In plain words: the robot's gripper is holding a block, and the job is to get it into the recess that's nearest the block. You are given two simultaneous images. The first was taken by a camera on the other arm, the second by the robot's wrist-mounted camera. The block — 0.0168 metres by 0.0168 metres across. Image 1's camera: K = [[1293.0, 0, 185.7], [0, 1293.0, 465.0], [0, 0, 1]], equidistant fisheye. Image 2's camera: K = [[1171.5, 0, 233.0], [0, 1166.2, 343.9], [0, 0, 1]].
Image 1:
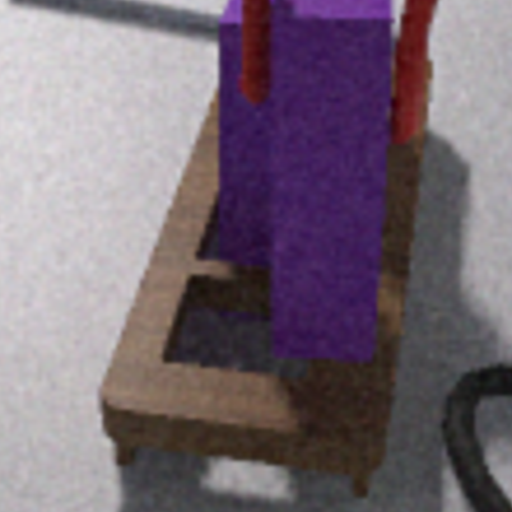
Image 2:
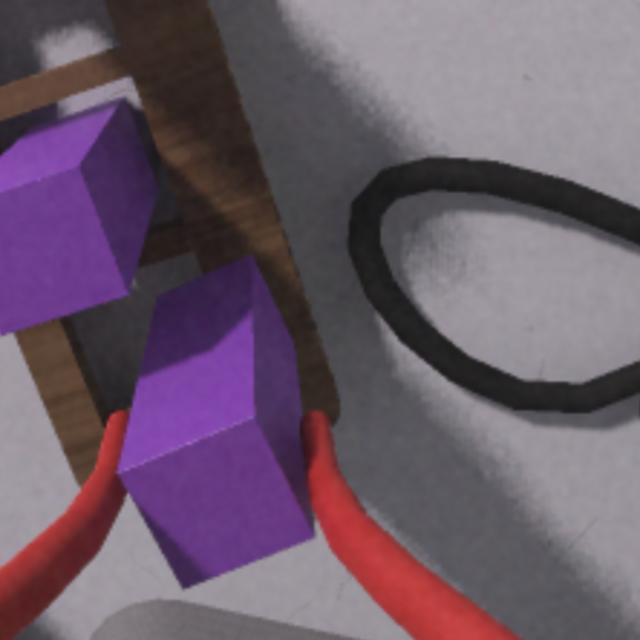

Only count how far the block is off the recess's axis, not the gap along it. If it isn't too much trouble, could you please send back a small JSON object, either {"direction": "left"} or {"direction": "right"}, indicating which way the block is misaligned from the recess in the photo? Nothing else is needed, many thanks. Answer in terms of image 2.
{"direction": "right"}
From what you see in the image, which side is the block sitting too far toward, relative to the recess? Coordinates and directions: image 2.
The right
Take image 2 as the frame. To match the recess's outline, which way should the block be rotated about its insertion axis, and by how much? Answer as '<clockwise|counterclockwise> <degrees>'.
clockwise 6
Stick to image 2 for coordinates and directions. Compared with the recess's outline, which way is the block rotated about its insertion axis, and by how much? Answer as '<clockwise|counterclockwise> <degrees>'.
counterclockwise 6
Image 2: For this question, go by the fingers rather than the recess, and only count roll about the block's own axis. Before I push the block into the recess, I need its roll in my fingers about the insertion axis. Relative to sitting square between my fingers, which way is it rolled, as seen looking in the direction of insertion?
Counterclockwise
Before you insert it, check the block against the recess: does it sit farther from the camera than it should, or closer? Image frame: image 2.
Closer
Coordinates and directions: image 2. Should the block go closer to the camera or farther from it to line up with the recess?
Farther
